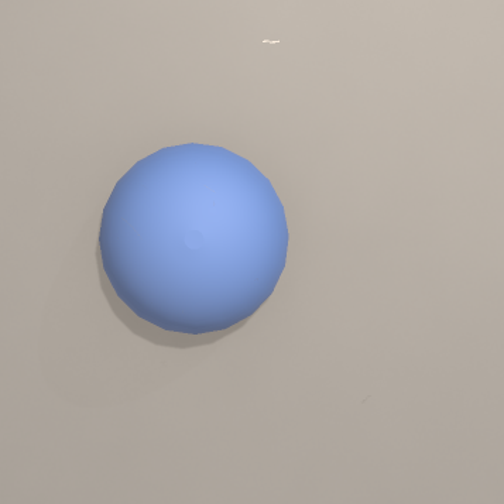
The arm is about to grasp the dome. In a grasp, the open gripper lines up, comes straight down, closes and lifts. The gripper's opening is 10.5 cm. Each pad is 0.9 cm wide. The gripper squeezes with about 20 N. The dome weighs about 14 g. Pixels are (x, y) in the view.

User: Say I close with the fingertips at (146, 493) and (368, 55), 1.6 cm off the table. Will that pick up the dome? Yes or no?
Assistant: No
